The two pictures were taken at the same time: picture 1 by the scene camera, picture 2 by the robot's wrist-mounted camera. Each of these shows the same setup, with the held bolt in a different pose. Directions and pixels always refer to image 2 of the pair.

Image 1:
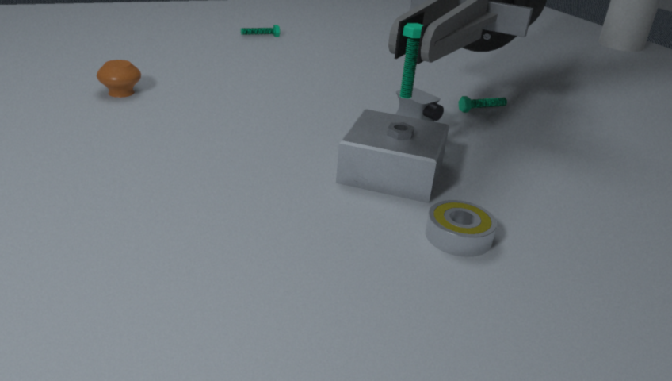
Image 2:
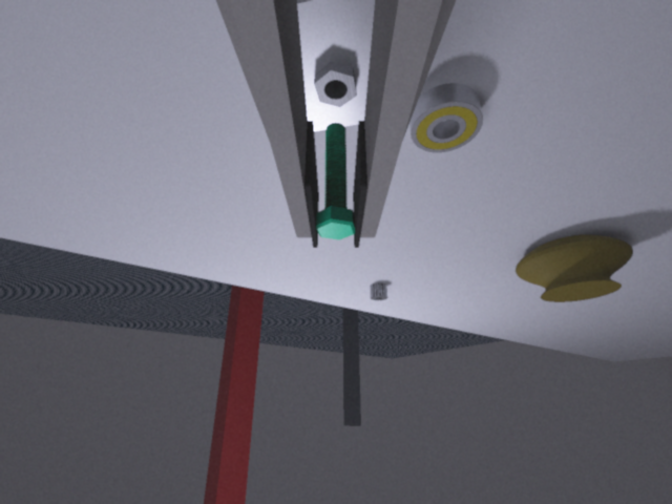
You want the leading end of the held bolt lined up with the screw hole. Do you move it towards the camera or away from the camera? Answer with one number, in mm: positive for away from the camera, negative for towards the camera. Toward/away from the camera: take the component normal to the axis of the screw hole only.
0.0
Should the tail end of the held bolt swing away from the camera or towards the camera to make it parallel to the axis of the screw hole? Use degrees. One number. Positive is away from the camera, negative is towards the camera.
0
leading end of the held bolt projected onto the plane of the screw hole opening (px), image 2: [335, 90]

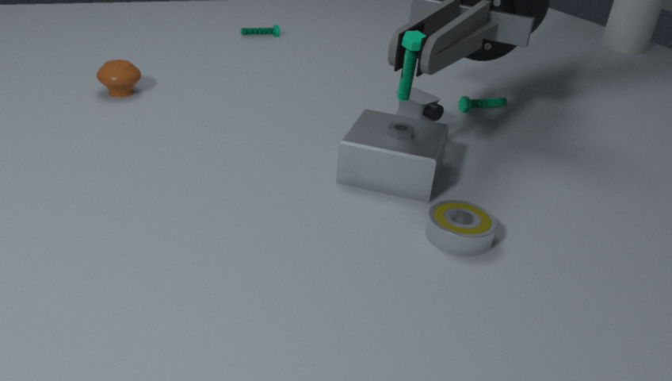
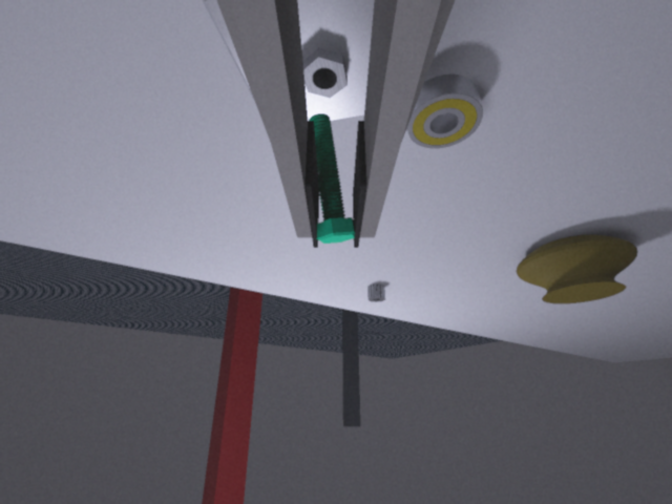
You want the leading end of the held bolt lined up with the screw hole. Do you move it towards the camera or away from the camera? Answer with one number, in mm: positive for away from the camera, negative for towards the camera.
-0.1
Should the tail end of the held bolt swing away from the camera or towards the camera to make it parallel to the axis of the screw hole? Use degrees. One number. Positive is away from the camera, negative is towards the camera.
-15
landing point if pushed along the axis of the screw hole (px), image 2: [320, 79]

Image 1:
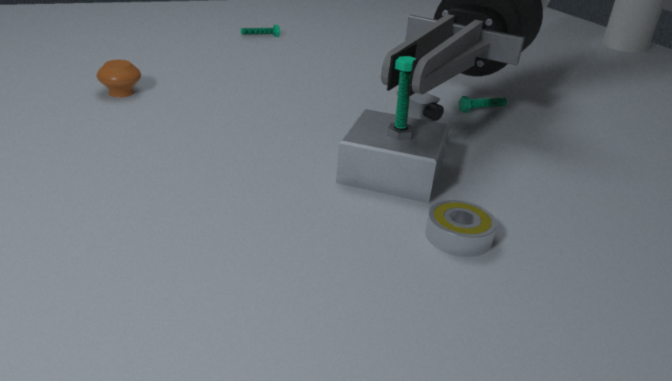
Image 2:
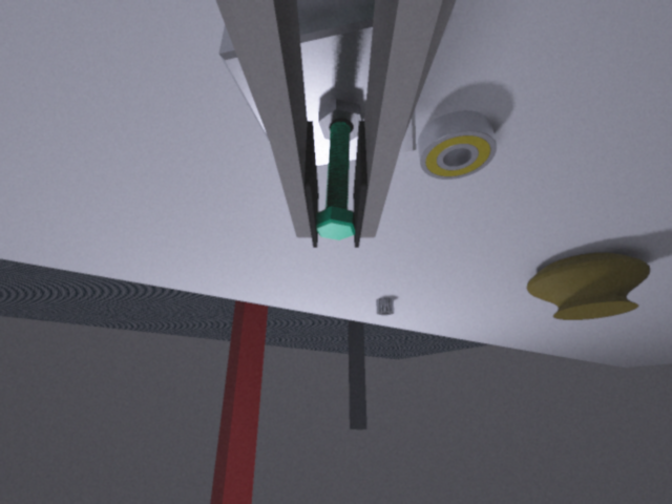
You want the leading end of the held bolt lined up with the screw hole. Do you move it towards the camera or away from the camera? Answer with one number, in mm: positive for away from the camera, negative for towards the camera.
0.0
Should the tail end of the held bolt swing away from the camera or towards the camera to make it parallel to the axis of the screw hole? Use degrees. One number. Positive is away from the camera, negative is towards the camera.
-1
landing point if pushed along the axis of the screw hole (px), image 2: [340, 127]

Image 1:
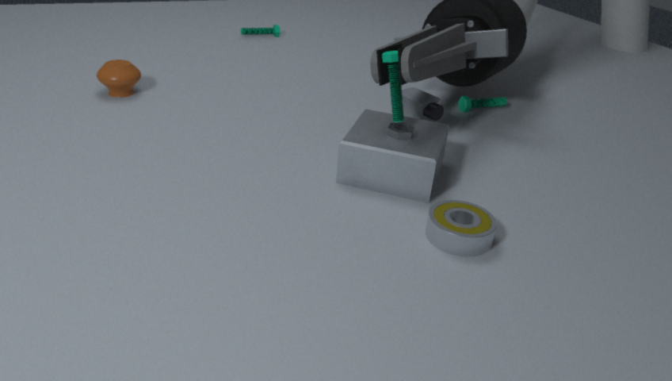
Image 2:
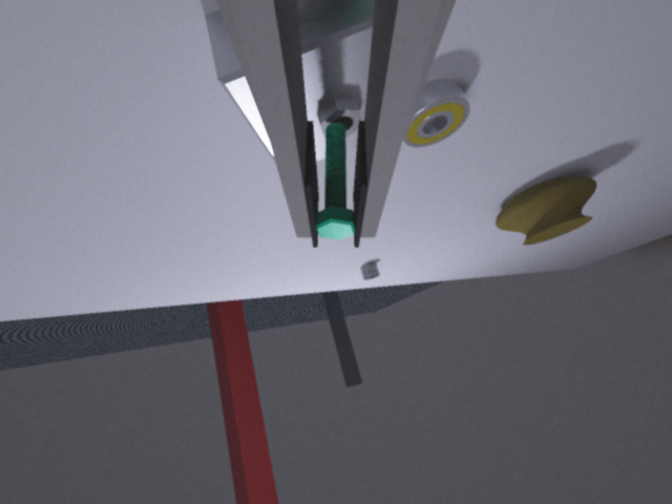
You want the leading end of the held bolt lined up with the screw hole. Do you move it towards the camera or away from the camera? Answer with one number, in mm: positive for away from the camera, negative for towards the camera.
2.5
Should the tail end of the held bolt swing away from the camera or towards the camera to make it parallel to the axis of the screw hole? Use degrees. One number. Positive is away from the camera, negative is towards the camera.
9
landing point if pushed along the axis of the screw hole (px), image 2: [333, 123]
